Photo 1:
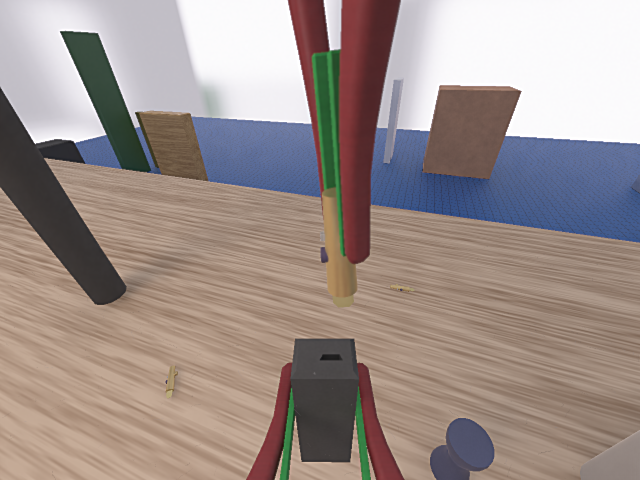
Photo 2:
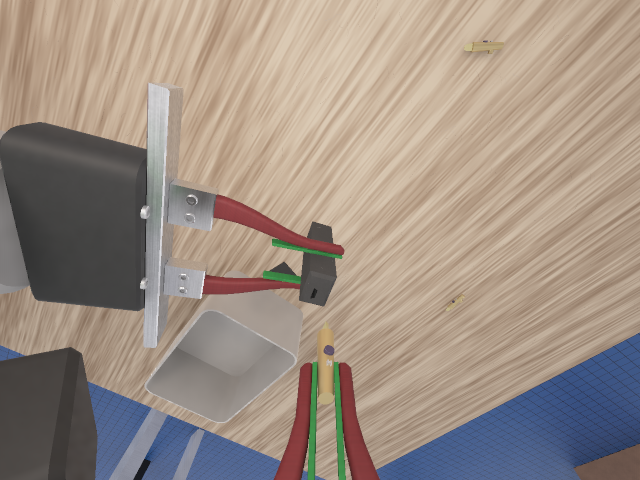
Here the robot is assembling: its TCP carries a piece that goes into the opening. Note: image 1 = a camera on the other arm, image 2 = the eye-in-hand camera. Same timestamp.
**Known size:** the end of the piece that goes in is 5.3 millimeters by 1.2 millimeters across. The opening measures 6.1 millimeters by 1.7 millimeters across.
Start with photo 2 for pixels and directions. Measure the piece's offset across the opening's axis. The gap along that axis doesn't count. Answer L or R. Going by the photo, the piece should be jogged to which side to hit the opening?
L
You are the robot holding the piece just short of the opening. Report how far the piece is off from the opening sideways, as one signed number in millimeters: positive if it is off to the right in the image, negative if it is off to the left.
+4.7 mm
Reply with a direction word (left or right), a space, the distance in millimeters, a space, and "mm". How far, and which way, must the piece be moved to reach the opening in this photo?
left 4.7 mm
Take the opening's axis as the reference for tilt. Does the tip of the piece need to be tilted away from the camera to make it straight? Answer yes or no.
no
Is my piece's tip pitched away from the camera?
Yes.
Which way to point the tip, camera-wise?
Toward the camera.
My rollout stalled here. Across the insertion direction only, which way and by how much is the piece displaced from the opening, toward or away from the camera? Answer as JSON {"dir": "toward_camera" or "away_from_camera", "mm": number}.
{"dir": "away_from_camera", "mm": 5.1}
